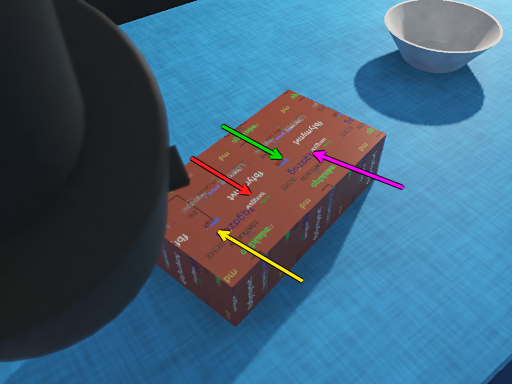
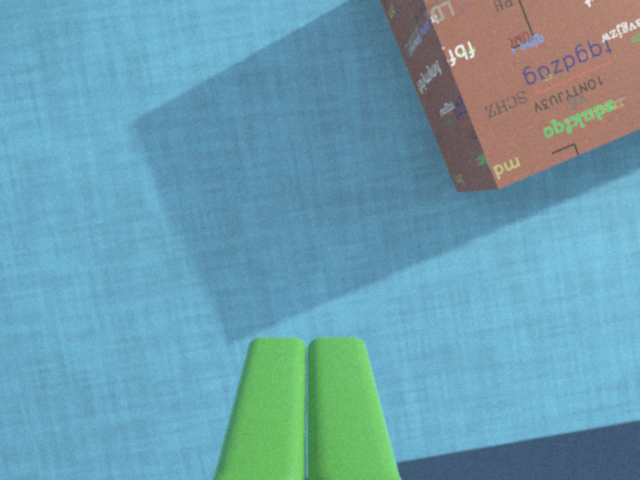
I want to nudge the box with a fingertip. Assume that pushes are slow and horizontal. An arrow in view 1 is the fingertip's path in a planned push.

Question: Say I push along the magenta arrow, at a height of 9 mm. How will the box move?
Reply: It slides, and turns counterclockwise by about 25° (seen from above).
